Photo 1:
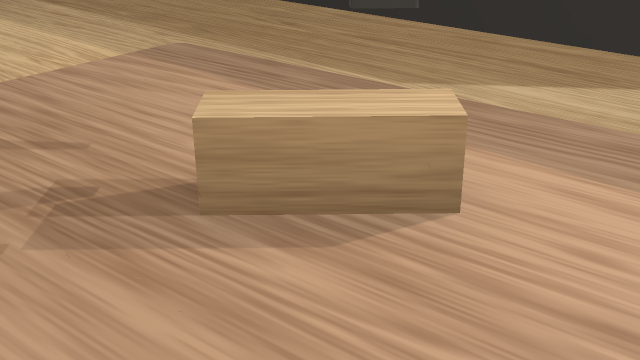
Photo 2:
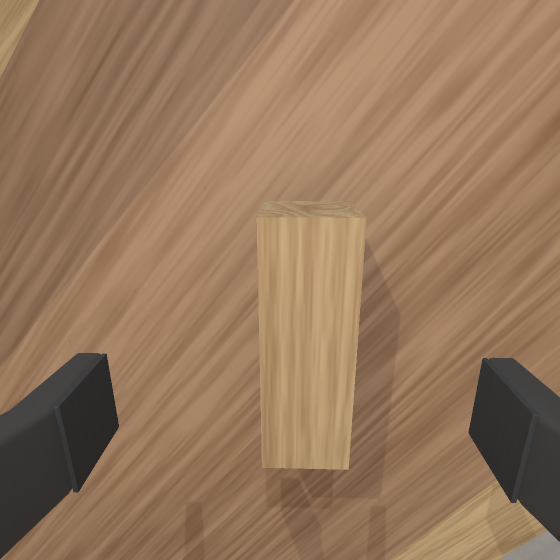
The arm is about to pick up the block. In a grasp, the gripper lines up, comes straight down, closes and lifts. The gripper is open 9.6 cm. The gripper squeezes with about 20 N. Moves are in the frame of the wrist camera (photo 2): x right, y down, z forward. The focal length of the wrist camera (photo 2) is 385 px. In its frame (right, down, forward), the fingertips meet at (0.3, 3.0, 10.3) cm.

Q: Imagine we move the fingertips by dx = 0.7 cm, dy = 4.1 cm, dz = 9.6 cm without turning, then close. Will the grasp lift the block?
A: Yes
